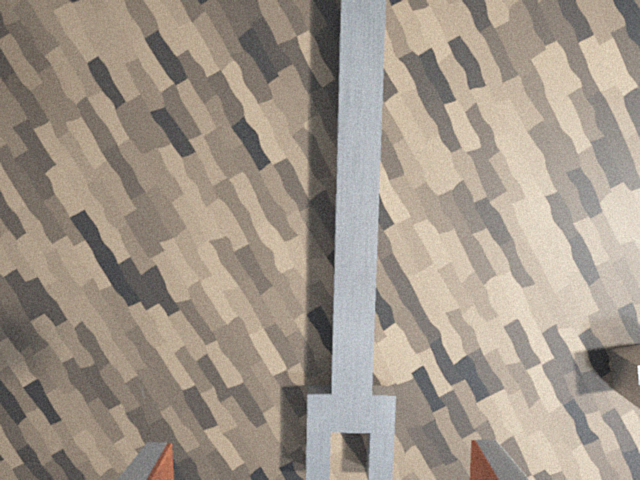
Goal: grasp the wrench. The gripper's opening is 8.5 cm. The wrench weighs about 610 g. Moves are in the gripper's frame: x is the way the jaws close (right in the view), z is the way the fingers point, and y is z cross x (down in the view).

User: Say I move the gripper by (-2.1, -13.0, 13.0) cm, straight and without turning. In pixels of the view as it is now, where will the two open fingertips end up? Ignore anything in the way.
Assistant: (195, 91) and (359, 90)

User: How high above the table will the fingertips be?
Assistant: -0.1 cm

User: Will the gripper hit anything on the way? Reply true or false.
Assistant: true
